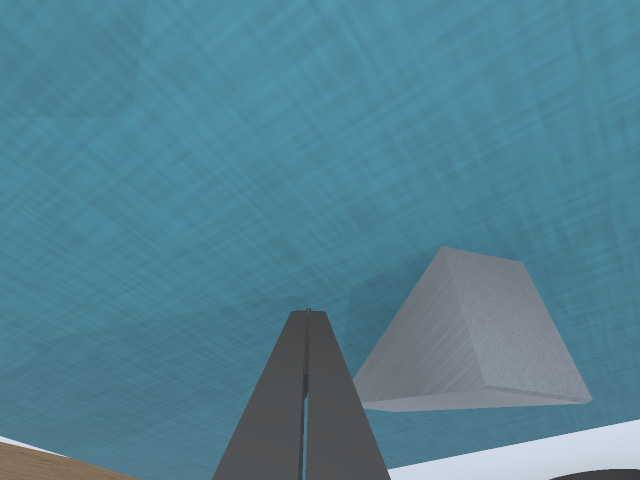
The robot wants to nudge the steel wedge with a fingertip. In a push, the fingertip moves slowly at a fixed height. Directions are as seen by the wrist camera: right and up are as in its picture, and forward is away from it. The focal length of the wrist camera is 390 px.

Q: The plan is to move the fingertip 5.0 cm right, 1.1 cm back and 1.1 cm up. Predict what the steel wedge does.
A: It slides, and turns clockwise by about 25° (seen from above).

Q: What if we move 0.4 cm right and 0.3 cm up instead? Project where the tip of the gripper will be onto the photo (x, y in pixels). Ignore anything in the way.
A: (321, 312)
